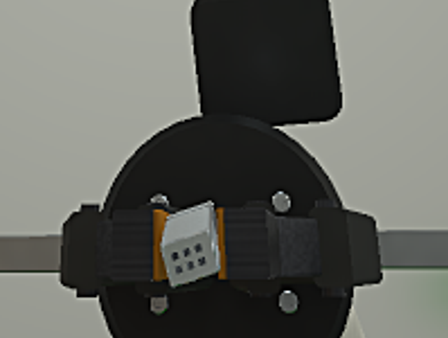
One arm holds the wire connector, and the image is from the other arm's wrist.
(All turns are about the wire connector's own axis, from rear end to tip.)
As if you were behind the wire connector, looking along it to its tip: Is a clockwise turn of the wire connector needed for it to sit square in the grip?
no
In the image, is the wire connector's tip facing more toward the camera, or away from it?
toward
